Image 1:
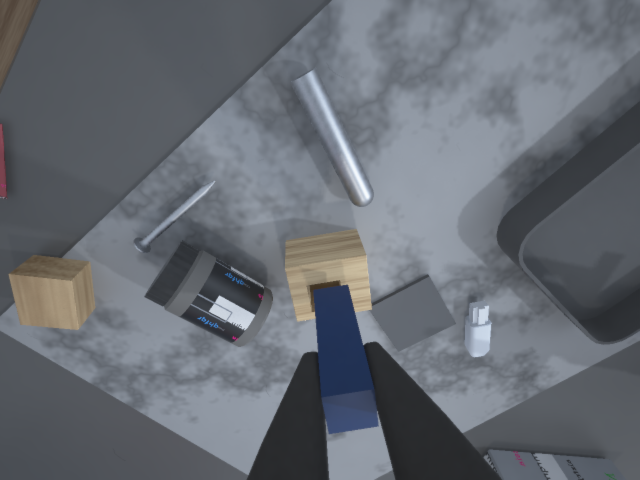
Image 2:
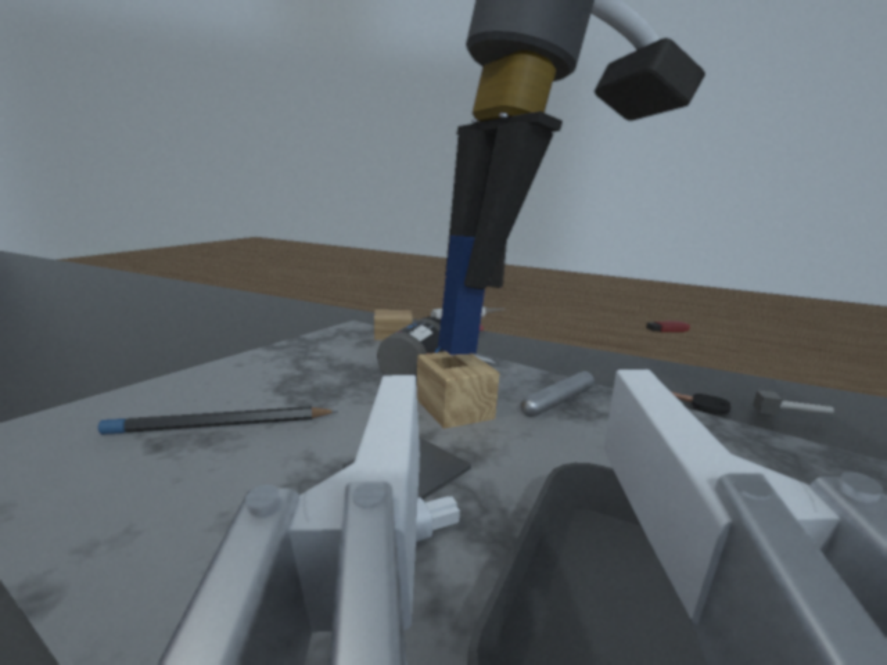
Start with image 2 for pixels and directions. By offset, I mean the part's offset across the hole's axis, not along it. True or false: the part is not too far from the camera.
True
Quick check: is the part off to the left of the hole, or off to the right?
It's off to the right.
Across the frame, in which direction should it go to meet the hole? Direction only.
left
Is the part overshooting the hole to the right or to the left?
right
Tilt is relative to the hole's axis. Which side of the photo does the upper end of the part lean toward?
The right.
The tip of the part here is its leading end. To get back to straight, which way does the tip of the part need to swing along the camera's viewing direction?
Away from the camera
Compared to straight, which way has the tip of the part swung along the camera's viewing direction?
Toward the camera
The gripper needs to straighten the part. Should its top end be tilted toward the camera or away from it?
toward
